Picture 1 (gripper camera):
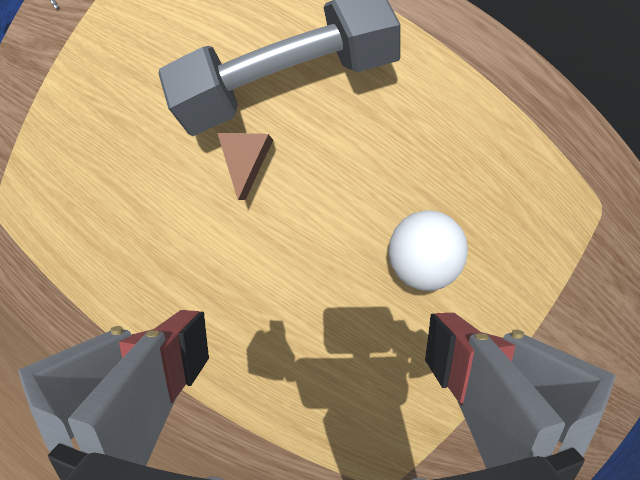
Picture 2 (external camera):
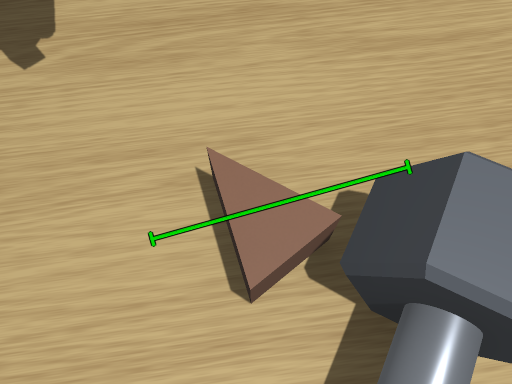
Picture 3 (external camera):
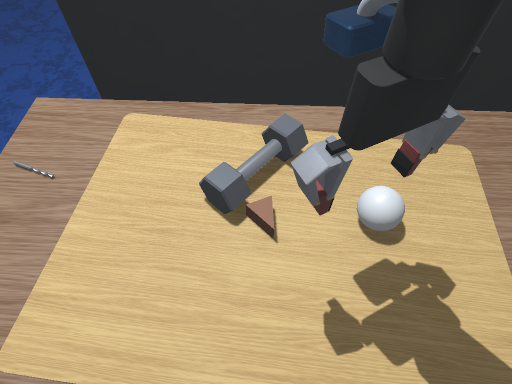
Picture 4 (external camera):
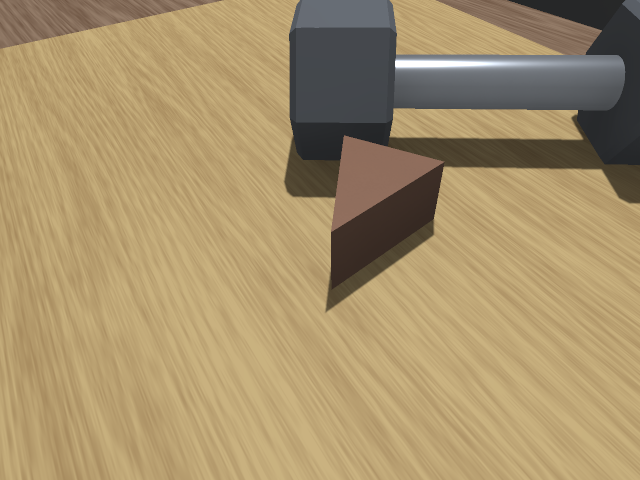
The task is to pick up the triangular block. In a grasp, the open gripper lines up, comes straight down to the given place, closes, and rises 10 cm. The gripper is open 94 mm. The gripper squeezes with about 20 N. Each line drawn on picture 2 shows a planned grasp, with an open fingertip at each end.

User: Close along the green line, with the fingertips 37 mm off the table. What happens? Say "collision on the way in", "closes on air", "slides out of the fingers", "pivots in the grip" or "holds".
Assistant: collision on the way in
